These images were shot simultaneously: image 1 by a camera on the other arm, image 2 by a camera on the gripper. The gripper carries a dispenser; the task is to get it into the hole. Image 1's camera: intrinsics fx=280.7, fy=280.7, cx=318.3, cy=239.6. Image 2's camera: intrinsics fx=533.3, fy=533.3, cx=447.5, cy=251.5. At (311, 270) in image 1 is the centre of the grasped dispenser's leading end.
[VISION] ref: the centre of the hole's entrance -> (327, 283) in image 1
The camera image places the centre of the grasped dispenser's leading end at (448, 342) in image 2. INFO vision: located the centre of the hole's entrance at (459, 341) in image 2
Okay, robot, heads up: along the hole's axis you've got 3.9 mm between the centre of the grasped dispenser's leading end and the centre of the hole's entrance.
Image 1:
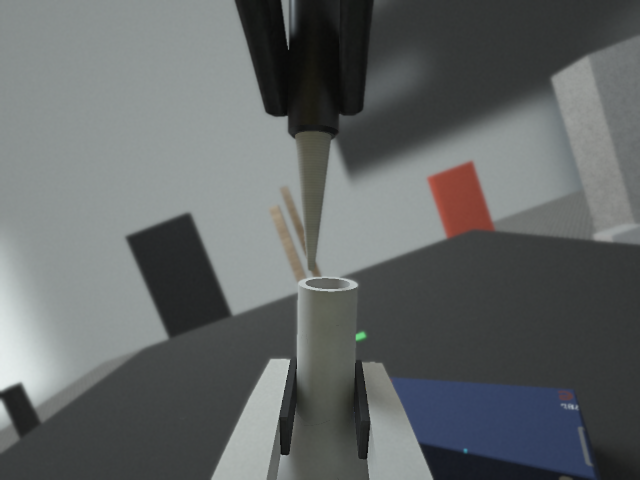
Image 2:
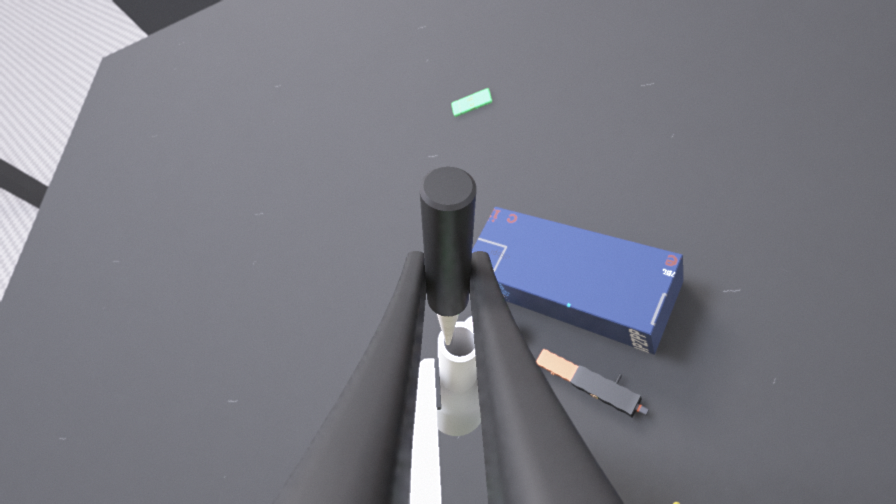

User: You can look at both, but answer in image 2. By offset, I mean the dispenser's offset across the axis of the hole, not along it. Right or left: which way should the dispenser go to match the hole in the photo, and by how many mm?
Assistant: Right, 4 mm

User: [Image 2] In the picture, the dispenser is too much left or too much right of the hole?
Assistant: Too much left

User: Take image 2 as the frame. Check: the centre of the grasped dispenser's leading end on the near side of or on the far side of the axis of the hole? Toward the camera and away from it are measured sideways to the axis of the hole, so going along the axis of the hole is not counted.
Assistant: near side

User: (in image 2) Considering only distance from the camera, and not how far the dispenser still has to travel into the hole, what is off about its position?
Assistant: It is too close to the camera

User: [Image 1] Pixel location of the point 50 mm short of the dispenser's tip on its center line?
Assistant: (314, 75)

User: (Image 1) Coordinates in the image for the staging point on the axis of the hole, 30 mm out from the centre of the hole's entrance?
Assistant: (330, 172)

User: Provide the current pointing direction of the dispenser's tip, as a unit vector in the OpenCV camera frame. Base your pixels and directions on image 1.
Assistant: [-0.02, 1.00, 0.08]

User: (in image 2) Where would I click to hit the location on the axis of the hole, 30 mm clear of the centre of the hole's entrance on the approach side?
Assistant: (461, 306)

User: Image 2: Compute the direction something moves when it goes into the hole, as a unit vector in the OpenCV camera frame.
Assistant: [0.00, 0.54, 0.84]

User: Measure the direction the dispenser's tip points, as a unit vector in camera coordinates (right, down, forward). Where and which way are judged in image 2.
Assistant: [0.00, 0.54, 0.84]

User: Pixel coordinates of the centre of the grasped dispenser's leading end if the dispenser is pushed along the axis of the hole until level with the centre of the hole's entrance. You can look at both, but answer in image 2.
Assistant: (447, 346)

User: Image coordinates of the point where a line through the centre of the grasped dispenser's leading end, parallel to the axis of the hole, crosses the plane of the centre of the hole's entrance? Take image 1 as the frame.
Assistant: (310, 284)

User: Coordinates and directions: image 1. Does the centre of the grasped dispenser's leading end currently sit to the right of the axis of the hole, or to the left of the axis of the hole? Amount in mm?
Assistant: left, 5 mm

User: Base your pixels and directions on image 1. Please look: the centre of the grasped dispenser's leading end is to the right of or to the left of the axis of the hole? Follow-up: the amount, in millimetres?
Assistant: left, 5 mm
